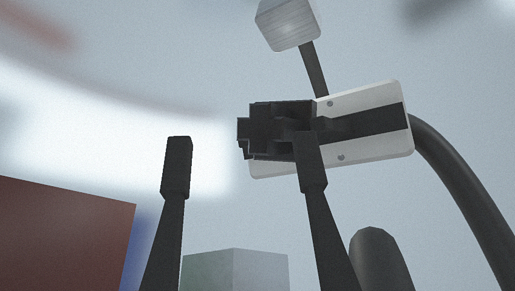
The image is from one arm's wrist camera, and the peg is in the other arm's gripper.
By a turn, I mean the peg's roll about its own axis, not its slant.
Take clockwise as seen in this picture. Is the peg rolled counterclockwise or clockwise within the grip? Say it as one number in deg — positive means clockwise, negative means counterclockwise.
13
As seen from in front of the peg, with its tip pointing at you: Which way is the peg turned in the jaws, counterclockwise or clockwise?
clockwise
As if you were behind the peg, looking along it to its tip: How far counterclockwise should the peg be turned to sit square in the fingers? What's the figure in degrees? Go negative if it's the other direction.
-13
